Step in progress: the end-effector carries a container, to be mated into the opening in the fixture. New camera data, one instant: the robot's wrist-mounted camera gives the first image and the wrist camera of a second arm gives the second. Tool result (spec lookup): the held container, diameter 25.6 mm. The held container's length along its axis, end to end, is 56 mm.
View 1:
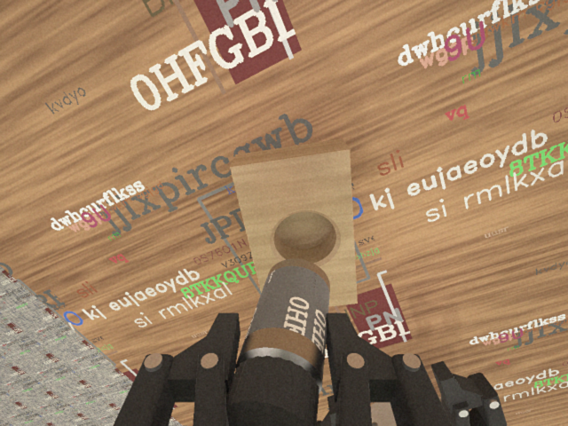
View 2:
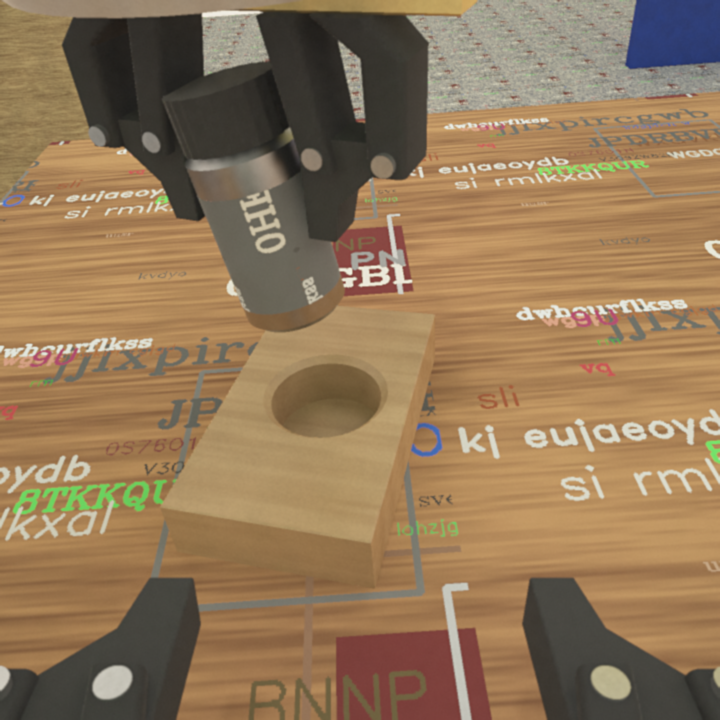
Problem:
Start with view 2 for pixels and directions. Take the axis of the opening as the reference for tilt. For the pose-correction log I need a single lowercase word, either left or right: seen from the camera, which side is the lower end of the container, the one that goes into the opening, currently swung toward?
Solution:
right
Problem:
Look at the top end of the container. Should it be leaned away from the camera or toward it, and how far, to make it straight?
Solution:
Toward the camera, 5 degrees
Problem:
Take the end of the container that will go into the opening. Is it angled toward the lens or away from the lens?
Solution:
Toward the lens
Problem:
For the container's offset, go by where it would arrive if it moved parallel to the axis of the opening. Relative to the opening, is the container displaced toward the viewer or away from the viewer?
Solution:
Away from the viewer
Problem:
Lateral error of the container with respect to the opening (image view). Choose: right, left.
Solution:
Left
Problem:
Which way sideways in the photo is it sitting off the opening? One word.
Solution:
left
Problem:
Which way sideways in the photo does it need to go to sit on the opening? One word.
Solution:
right
